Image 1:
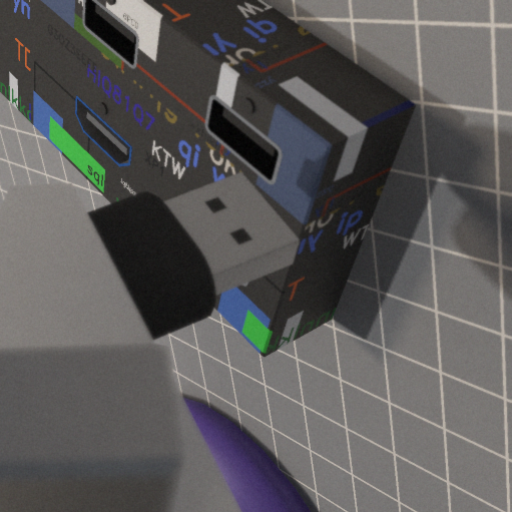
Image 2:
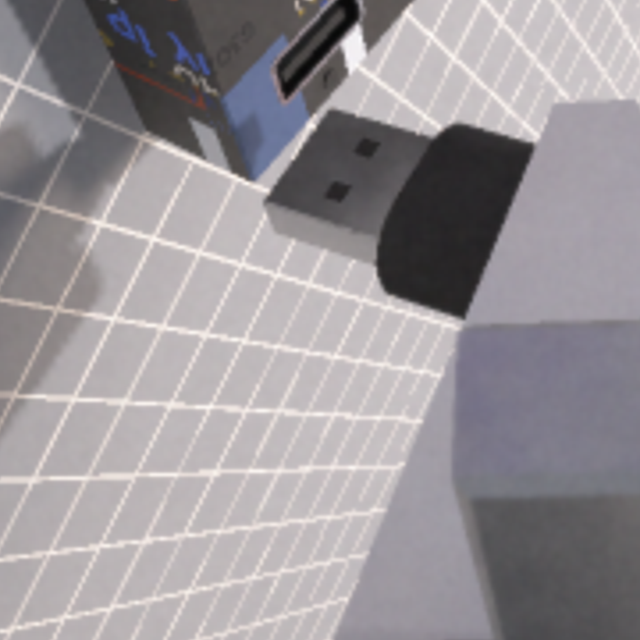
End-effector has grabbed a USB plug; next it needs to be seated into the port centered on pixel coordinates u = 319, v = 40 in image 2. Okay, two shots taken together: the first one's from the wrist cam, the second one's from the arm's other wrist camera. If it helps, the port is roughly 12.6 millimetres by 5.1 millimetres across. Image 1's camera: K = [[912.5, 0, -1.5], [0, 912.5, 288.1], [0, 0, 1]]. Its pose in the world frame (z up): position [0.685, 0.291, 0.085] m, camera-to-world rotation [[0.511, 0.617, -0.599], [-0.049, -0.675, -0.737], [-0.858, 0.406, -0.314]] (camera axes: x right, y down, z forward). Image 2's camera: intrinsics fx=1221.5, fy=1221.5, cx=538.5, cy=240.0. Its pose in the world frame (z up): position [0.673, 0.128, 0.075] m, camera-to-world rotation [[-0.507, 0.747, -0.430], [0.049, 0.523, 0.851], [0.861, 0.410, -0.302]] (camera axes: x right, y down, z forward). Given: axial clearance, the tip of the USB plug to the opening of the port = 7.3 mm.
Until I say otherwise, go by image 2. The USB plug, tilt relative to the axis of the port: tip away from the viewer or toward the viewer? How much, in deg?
toward, 1.1 degrees
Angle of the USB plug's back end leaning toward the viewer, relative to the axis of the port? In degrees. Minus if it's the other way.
-1.1
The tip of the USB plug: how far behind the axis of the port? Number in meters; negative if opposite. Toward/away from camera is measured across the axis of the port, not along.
-0.006
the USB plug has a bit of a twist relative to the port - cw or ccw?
cw
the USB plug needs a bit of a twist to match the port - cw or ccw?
ccw
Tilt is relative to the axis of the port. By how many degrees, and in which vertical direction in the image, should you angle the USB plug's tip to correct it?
7.9° up
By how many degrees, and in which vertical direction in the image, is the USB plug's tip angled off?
7.9° down
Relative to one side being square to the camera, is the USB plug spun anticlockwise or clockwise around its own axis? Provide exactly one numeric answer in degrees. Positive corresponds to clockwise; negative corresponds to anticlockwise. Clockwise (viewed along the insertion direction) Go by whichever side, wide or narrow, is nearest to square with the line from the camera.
33.7
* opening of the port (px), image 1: (242, 139)
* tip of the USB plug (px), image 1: (267, 216)
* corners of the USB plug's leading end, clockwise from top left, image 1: (242, 170), (301, 239), (293, 264), (236, 196)
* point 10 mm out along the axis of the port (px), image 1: (179, 167)
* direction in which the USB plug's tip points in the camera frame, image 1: [0.91, -0.35, 0.20]
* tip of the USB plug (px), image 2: (301, 168)
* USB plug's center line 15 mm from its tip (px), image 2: (451, 215)
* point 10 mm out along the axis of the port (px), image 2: (405, 79)
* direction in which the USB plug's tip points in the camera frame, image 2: [-0.92, -0.28, 0.28]
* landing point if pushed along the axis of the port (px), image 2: (237, 137)
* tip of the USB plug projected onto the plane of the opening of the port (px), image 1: (314, 193)
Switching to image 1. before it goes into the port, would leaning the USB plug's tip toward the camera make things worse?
yes
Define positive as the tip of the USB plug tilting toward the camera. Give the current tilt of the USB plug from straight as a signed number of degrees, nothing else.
6.8
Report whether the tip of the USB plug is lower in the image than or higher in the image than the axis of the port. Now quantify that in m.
lower, 0.010 m
